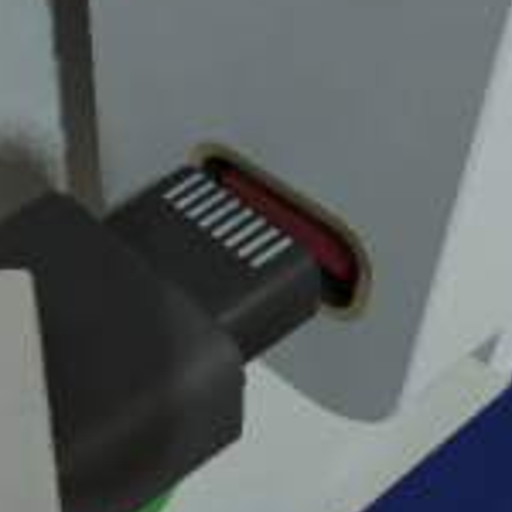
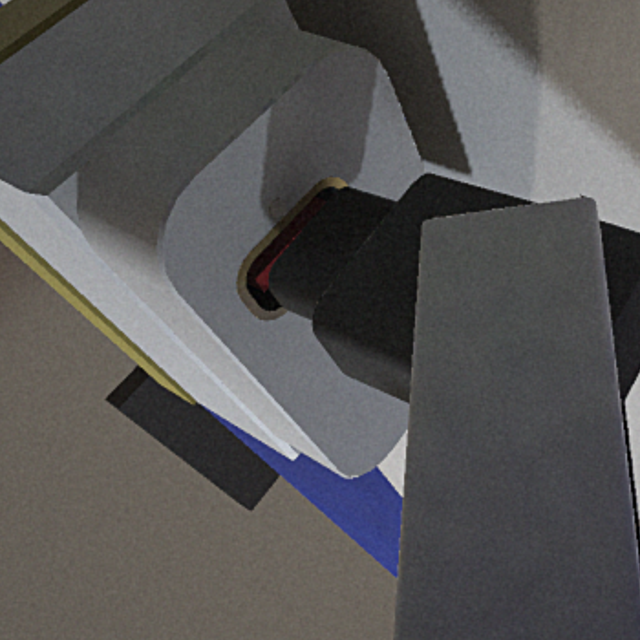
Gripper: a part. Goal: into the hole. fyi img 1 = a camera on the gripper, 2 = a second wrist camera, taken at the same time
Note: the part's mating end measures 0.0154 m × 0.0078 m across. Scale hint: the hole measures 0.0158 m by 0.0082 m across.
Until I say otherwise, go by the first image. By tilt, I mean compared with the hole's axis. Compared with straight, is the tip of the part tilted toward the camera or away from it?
The tip is tilted 3.1° toward the camera.

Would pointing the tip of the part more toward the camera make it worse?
Yes

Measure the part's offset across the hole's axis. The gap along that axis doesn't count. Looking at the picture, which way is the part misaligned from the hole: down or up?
Up

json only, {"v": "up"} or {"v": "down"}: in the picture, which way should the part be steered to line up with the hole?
{"v": "down"}

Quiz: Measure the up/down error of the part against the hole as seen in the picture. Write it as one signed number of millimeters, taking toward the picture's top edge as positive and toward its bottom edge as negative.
+0.7 mm
